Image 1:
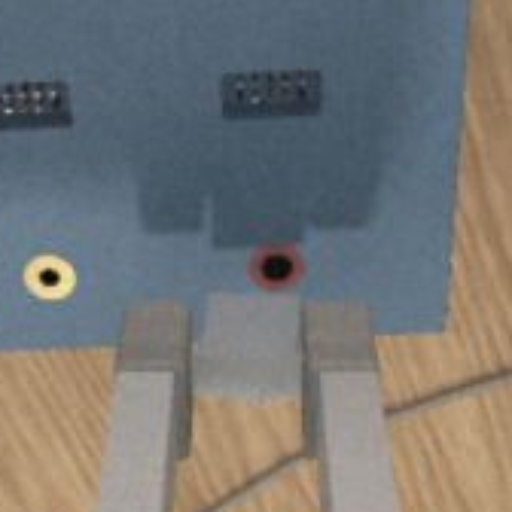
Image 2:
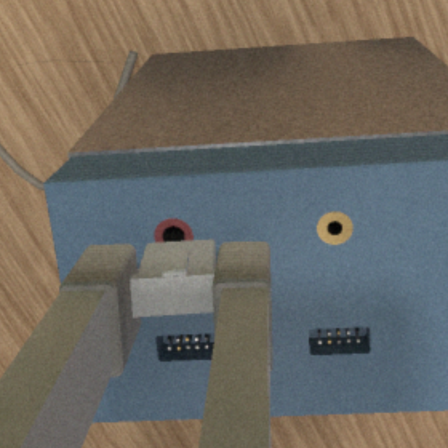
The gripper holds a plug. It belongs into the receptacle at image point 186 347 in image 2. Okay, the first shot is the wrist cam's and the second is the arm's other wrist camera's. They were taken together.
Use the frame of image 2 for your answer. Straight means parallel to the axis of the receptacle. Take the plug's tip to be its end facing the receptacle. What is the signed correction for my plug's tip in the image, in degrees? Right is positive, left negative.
4°
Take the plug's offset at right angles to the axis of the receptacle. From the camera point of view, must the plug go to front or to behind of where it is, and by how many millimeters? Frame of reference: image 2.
To behind, 32.6 mm
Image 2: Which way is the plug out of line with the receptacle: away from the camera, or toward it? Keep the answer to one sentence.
It is out of line toward the camera.
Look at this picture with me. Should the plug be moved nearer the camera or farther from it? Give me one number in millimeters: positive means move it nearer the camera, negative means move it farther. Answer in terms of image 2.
-32.6 mm
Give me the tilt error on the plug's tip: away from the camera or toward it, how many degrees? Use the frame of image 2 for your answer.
Away from the camera, 6°
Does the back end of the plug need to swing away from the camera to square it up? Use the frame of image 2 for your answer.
Yes
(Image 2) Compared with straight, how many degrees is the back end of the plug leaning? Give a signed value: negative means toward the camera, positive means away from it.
-6°
